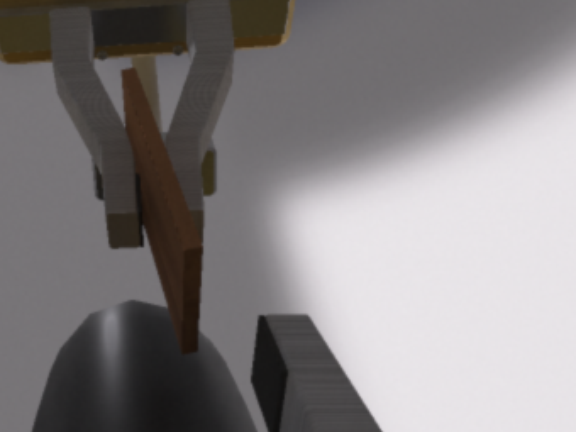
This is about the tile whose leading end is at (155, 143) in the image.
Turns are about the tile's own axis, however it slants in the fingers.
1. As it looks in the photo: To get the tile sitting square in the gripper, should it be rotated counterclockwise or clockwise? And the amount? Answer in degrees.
clockwise, 11°
